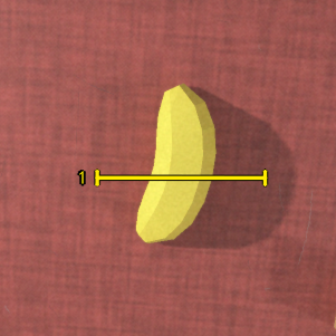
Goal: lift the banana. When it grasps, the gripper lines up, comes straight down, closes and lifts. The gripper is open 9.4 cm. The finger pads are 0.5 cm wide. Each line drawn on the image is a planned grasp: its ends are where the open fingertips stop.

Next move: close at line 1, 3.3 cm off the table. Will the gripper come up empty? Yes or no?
Yes
